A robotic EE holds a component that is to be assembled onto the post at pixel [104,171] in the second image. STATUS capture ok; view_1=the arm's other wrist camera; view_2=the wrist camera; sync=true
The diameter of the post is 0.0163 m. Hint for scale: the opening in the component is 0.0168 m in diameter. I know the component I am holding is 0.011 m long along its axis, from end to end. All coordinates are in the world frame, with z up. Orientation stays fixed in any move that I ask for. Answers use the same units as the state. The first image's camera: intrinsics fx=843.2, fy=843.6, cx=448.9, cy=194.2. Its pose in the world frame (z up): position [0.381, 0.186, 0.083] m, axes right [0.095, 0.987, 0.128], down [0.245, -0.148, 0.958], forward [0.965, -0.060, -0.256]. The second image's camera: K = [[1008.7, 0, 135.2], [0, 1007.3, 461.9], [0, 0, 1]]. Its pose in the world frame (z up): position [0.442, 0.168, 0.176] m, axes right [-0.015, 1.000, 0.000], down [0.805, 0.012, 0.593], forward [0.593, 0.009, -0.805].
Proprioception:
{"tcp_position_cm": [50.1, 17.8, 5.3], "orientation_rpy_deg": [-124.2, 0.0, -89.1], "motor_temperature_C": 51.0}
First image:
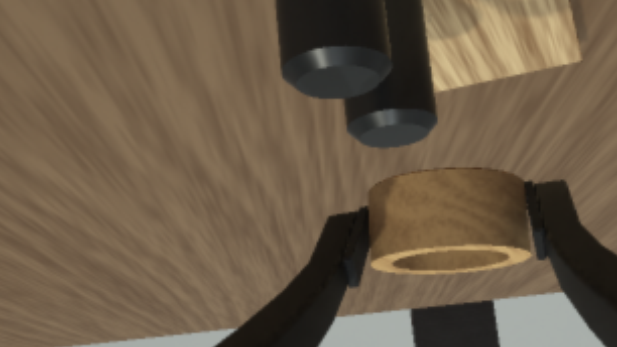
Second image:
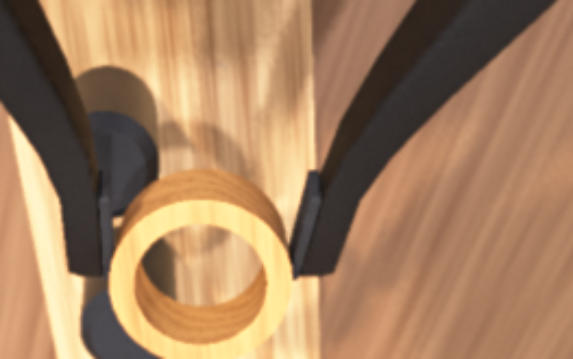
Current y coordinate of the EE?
17.8 cm

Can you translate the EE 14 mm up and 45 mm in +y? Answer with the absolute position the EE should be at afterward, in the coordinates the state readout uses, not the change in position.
[50.1, 22.3, 6.7]
